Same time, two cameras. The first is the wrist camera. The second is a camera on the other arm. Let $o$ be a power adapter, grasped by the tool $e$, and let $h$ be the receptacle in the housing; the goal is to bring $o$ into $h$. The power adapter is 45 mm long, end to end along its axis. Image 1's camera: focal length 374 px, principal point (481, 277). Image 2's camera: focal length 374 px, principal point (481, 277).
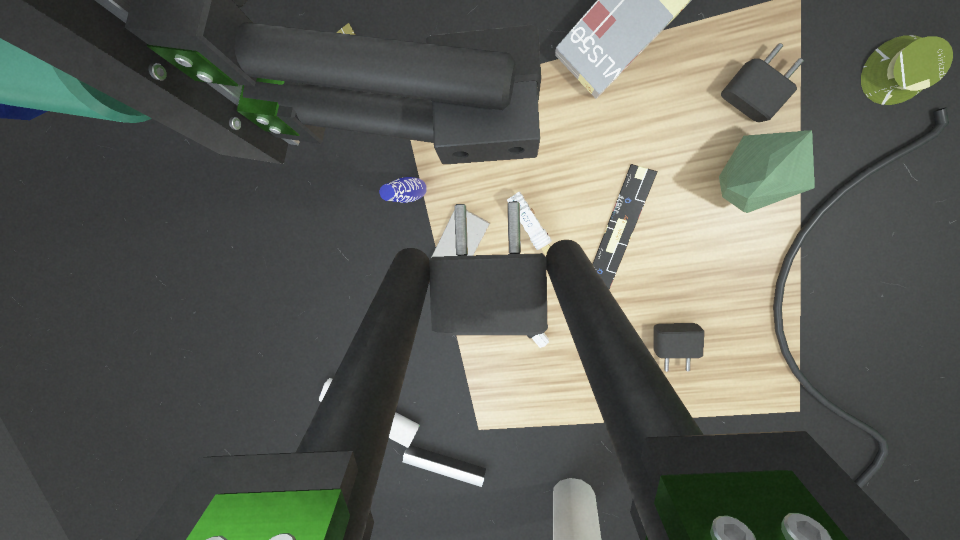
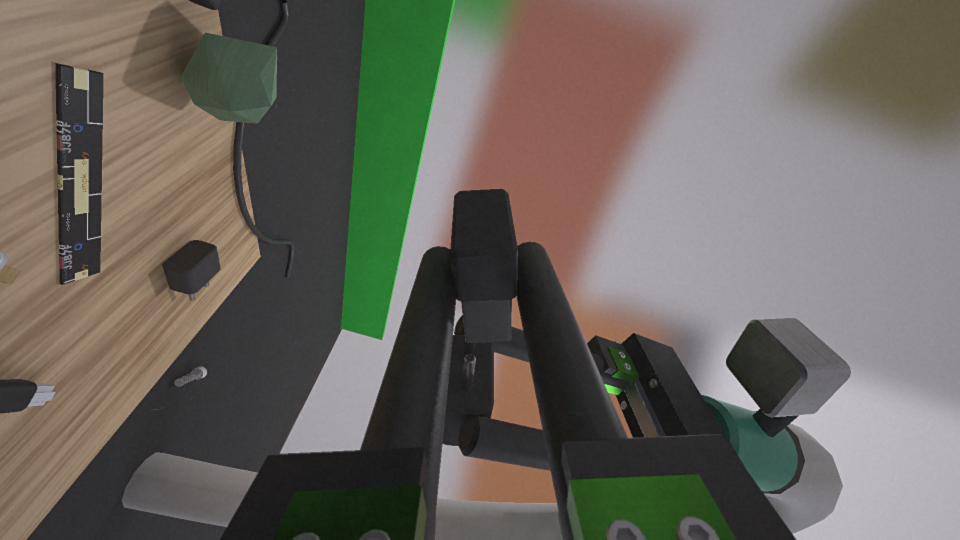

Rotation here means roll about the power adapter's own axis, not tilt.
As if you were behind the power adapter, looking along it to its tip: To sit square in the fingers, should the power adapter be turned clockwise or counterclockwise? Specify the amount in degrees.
clockwise, 6°
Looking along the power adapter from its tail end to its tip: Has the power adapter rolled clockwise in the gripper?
no
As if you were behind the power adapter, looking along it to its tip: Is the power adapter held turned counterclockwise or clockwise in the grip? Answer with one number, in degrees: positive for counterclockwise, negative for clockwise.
6
